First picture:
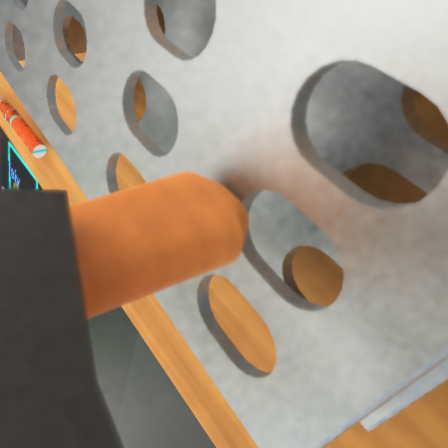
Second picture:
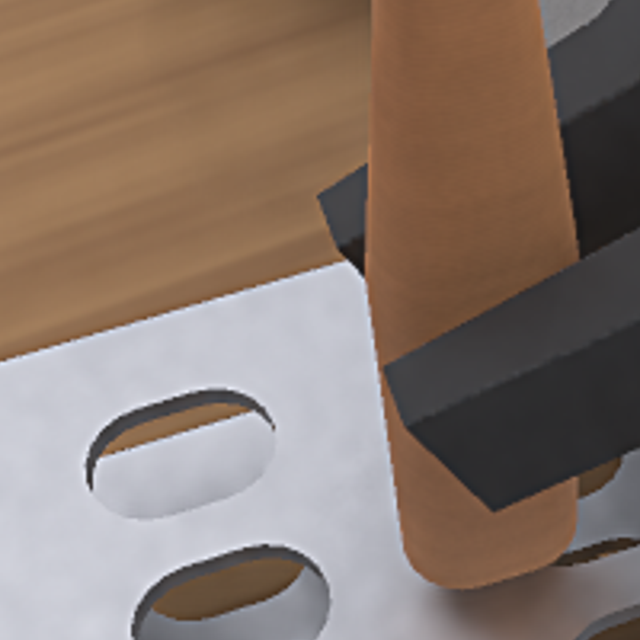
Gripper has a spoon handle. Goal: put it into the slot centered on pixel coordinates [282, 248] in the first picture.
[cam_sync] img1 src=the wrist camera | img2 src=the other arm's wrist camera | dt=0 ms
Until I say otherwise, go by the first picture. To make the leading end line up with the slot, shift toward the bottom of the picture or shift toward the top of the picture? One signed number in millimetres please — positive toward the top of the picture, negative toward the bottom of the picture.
-7.4
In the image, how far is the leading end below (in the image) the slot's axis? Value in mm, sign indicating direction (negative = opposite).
-7.4
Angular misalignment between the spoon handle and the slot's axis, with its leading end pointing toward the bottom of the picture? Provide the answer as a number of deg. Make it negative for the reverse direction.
-3.3
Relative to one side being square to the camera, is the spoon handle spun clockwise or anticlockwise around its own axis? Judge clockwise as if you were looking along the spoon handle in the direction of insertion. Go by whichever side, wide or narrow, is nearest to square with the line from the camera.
anticlockwise
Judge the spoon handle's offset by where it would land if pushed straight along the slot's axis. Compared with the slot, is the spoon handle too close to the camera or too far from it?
Too far
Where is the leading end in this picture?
(225, 209)
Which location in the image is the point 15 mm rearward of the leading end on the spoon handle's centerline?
(139, 239)
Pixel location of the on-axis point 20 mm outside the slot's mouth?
(152, 290)
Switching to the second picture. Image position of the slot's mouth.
(591, 497)
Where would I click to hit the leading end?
(491, 549)
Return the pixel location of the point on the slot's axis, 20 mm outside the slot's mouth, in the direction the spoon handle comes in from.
(581, 370)
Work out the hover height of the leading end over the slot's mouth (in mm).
0.4
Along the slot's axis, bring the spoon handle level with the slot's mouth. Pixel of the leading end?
(491, 551)
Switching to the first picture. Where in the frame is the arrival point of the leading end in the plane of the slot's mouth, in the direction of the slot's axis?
(227, 208)
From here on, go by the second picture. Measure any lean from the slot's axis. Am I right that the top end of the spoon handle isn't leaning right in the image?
No
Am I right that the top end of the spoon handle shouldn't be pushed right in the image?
Yes
